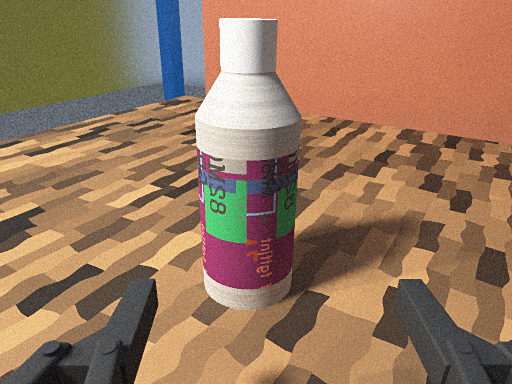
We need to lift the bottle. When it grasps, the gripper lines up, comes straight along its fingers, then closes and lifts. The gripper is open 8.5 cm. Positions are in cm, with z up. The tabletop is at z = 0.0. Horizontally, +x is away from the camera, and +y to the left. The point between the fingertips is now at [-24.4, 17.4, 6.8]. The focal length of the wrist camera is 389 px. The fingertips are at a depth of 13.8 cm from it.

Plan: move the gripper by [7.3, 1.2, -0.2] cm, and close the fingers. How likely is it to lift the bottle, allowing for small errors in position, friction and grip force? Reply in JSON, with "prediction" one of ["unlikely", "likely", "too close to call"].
{"prediction": "unlikely"}
